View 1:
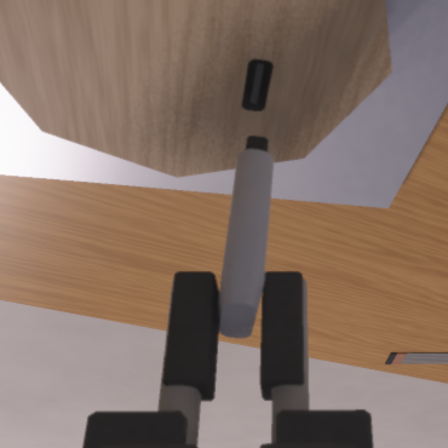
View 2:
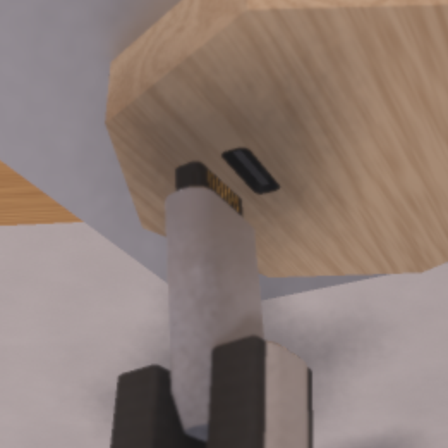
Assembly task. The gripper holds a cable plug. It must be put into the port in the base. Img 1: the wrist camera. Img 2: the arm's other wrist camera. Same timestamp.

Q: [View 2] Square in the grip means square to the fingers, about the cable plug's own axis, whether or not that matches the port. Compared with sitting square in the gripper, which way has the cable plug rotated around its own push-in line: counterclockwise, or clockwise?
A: It has rotated clockwise, by 8 degrees.
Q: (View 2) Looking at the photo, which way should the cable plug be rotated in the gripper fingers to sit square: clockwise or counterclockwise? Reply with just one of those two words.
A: counterclockwise
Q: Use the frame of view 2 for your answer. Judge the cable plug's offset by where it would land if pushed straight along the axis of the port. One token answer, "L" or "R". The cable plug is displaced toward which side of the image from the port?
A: L
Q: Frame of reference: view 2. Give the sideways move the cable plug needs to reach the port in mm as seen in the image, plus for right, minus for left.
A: +8 mm
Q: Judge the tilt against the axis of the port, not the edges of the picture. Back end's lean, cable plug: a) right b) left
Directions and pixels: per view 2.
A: a
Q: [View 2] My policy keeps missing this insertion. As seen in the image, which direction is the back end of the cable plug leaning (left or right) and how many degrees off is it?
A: Right, 4 degrees
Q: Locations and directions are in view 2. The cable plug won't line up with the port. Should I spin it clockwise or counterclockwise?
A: Spin it 2° clockwise.
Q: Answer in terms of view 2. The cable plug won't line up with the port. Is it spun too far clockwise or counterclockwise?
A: It's spun 2° too far counterclockwise.
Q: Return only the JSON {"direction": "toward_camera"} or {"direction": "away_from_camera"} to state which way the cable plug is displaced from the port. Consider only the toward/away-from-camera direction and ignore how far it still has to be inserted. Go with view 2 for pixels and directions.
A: {"direction": "toward_camera"}
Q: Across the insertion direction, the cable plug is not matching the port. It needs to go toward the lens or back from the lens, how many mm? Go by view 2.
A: Back from the lens, 12 mm.
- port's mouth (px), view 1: (256, 86)
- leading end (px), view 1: (255, 157)
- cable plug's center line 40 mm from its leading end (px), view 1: (239, 297)
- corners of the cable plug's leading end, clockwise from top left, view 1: (247, 133), (269, 136), (262, 179), (242, 176)
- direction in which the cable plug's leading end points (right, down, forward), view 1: [0.03, -0.80, 0.60]
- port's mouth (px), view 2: (251, 171)
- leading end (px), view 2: (209, 185)
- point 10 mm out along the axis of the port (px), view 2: (252, 215)
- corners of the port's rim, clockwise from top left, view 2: (217, 153), (246, 145), (283, 189), (256, 195)
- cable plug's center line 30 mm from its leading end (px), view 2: (219, 342)
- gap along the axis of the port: 11 mm
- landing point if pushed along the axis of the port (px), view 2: (210, 135)
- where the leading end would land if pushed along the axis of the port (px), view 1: (255, 126)
